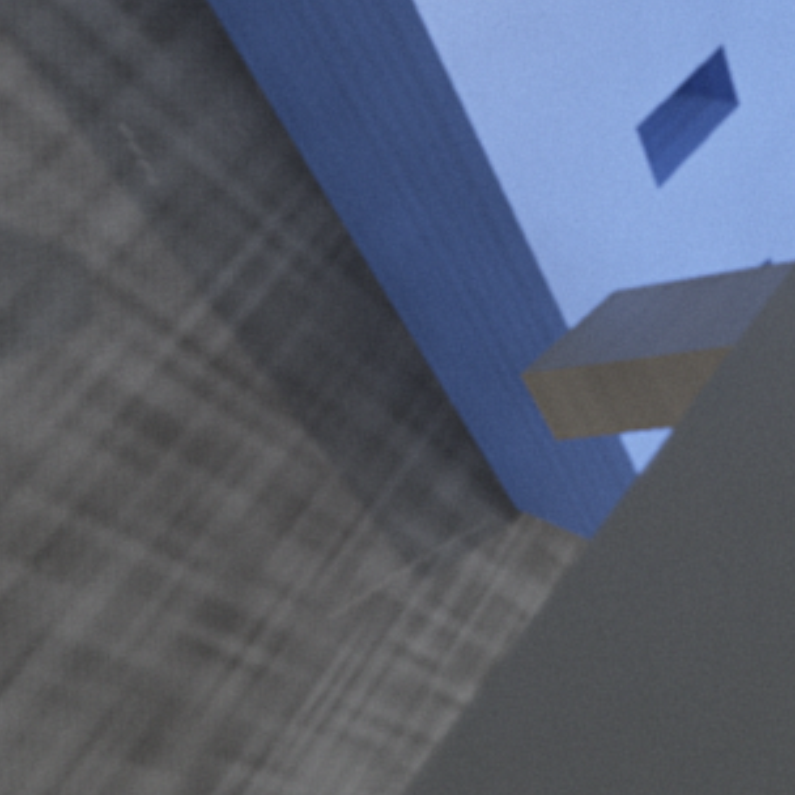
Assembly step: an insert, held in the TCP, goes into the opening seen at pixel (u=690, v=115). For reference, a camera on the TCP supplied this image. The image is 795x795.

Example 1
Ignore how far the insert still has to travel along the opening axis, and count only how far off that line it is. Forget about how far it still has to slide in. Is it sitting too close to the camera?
Yes
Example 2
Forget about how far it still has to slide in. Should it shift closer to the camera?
No
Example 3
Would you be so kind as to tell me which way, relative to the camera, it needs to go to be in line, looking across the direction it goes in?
Away from the camera
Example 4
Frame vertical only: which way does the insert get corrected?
Toward the top
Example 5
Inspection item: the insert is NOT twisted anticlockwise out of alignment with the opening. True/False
True
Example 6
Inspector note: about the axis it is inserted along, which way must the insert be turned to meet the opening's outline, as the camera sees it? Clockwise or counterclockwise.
counterclockwise
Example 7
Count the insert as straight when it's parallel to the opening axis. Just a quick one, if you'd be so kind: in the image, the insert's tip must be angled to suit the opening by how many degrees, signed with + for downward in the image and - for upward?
-22°
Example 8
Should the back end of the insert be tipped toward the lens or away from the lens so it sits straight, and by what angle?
Away from the lens, 6°
